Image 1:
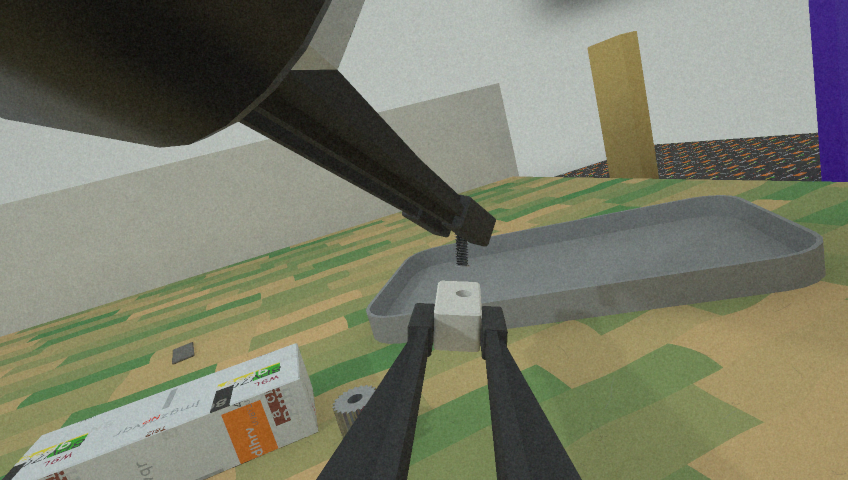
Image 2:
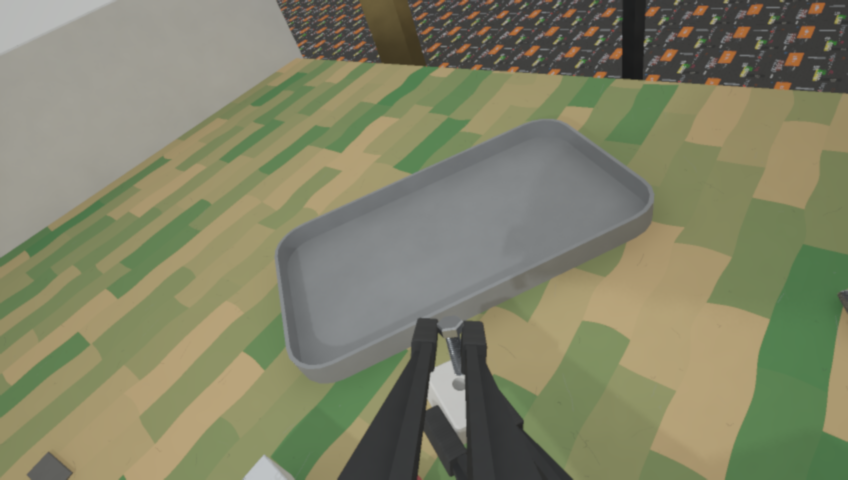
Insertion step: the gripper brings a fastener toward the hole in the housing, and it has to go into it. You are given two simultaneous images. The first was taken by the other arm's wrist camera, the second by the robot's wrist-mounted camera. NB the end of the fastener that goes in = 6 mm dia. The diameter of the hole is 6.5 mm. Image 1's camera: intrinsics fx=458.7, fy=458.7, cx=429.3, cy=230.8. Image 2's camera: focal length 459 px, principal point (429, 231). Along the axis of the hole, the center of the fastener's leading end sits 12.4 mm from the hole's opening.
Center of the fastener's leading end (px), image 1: (462, 266)
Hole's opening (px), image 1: (463, 293)
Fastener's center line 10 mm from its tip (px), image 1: (461, 240)
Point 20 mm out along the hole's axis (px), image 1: (465, 246)
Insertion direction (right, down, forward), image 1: [-0.01, 0.95, 0.31]
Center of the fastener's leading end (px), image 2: (460, 371)
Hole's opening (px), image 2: (459, 384)
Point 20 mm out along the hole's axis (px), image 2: (461, 356)
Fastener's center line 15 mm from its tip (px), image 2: (453, 341)
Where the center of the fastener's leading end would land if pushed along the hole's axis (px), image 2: (459, 388)
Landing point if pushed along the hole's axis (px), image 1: (461, 295)
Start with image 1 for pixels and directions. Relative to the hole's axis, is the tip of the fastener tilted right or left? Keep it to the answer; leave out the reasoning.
Right
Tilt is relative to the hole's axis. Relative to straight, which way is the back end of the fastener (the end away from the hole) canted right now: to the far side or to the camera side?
Far side
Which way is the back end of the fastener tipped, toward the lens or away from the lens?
Away from the lens
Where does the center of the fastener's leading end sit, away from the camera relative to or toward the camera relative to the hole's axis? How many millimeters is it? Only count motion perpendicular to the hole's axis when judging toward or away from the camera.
Toward, 1.7 mm
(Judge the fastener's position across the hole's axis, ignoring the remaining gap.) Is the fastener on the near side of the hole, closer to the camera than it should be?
Yes
